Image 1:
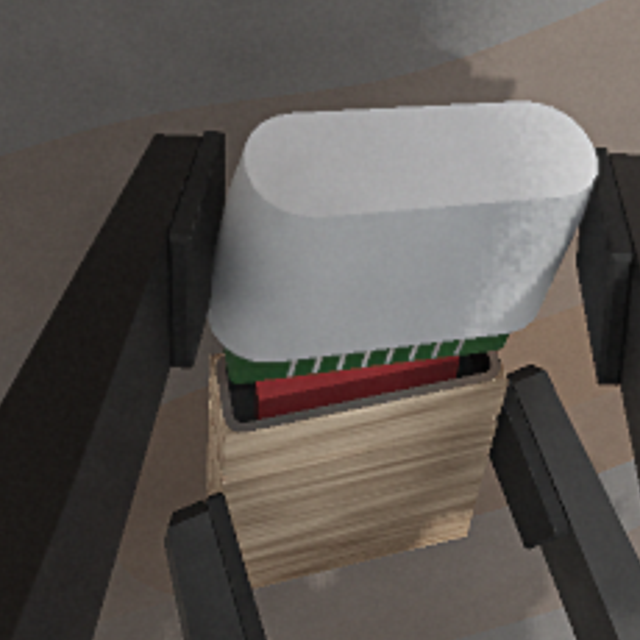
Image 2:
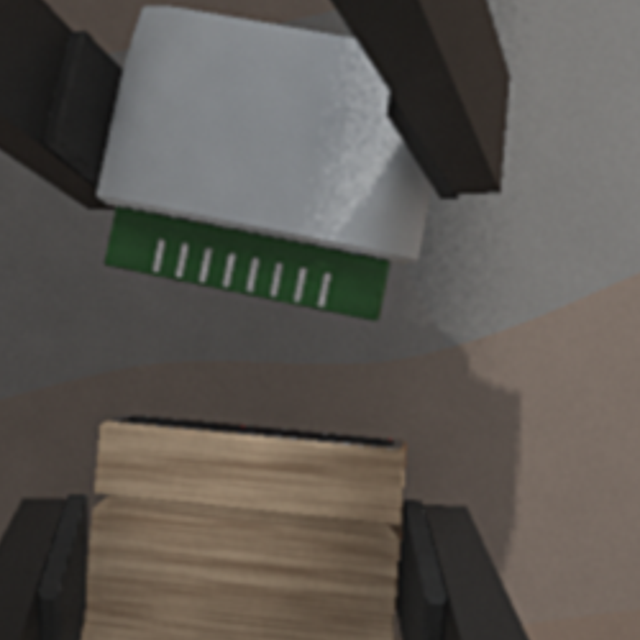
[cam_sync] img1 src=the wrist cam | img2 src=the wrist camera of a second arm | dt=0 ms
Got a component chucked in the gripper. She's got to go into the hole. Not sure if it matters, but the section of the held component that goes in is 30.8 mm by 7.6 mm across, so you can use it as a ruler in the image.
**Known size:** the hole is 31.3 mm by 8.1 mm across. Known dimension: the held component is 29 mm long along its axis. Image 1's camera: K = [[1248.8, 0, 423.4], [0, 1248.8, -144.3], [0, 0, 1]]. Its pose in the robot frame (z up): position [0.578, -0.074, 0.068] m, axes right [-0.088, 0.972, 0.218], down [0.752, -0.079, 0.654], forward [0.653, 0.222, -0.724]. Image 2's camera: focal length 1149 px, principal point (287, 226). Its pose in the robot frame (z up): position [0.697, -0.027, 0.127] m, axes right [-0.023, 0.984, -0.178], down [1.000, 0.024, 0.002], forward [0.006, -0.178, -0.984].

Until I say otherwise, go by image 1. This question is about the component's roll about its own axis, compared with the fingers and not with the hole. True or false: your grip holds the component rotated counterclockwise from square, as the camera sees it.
True

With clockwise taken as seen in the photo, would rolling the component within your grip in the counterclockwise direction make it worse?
Yes

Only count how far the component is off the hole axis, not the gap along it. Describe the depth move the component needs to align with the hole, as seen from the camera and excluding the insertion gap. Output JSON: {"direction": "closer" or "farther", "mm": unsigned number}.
{"direction": "farther", "mm": 6.1}

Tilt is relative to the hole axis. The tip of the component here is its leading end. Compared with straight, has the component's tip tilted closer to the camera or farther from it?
Closer to the camera.

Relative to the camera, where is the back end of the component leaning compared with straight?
Away from the camera

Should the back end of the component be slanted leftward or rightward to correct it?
It should be slanted leftward.

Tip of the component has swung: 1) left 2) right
1

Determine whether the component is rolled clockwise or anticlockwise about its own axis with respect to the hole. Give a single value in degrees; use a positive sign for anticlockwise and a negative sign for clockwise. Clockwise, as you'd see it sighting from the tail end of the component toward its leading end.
0
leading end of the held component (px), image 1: (365, 335)
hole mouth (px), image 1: (360, 366)
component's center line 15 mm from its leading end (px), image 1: (395, 247)
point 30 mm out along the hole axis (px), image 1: (383, 204)
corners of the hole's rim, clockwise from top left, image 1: (223, 361), (473, 313), (494, 371), (234, 425)
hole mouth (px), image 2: (257, 431)
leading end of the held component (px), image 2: (242, 293)
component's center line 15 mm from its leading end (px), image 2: (269, 161)
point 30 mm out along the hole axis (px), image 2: (278, 172)
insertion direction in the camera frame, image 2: [-0.08, 0.99, -0.07]
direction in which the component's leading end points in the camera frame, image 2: [-0.20, 0.98, -0.04]
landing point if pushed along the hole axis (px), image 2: (230, 434)
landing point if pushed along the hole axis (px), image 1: (353, 414)

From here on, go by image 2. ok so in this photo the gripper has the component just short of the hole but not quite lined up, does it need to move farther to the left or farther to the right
farther to the right

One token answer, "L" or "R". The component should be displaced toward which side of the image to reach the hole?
R
